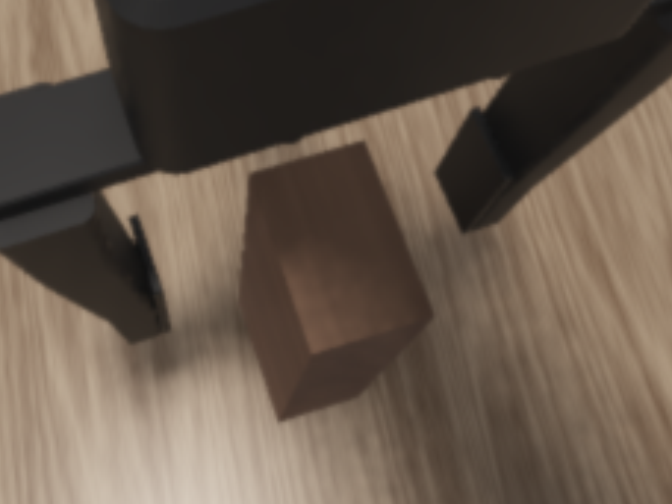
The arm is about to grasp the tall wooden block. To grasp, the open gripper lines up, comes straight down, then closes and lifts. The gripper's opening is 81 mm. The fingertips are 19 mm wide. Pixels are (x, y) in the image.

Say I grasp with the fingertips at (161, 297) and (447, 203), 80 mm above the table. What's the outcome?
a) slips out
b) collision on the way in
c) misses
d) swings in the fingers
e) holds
e
